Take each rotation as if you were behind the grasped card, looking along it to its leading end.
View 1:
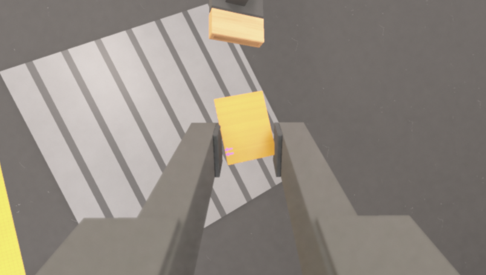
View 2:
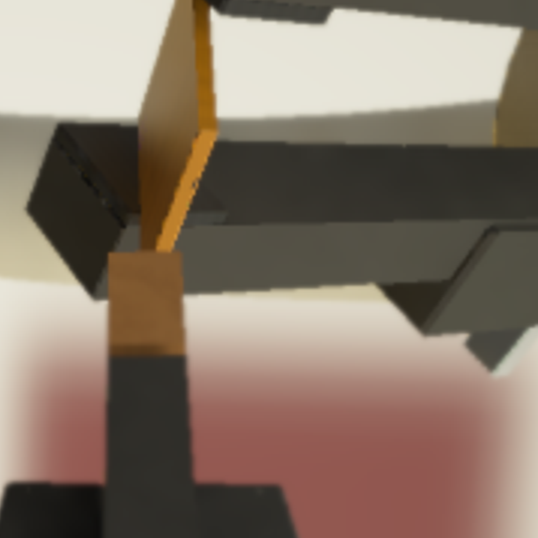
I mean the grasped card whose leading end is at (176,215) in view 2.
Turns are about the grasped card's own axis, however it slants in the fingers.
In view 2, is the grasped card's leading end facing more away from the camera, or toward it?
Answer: toward

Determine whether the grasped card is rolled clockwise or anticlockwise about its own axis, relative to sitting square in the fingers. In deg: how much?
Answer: clockwise, 8 degrees

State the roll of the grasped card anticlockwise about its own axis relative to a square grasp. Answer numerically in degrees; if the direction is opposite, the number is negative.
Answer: -8
